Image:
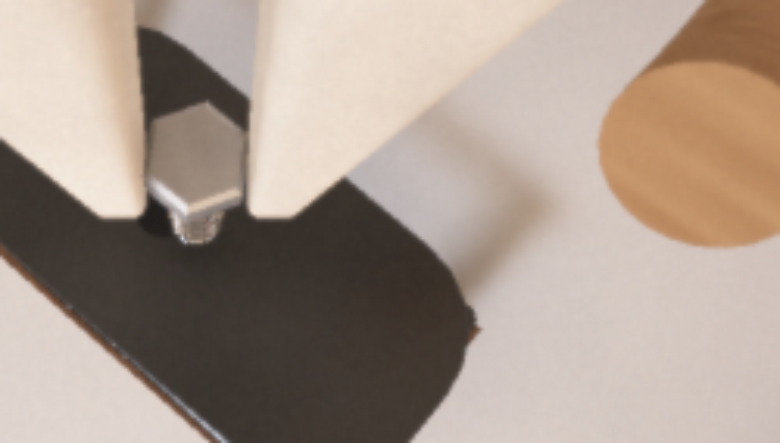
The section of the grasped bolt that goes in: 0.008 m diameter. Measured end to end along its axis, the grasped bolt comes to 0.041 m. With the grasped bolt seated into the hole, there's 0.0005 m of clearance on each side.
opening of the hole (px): [164, 209]
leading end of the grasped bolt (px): [196, 219]
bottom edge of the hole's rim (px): [164, 238]
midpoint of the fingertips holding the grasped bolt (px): [196, 178]
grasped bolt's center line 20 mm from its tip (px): [196, 192]
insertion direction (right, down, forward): [0.00, 0.24, 0.97]
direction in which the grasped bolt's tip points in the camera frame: [0.00, 0.24, 0.97]
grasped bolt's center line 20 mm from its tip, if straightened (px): [196, 192]
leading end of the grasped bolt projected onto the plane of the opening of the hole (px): [196, 220]
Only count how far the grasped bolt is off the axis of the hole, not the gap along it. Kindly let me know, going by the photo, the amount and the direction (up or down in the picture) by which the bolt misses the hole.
Down, 1.7 mm
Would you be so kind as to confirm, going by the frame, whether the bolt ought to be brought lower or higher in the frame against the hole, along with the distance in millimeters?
Higher, 1.7 mm
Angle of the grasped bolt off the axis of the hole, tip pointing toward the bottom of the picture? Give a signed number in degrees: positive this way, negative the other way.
0
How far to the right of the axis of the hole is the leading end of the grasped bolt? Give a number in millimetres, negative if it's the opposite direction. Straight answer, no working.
5.1
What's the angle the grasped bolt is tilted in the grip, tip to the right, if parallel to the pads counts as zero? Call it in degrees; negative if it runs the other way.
0
